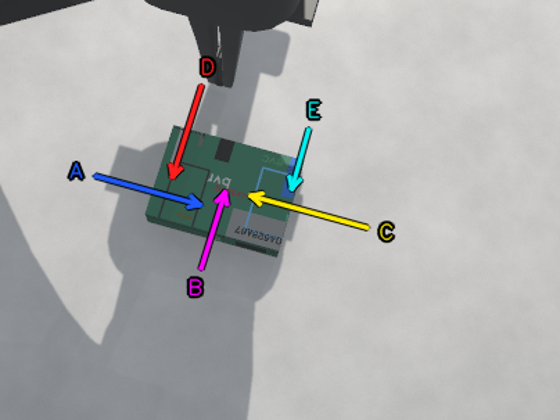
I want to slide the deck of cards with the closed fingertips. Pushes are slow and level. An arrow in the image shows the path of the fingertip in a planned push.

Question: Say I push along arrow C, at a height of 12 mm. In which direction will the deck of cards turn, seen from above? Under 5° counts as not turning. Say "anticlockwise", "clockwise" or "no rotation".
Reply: no rotation
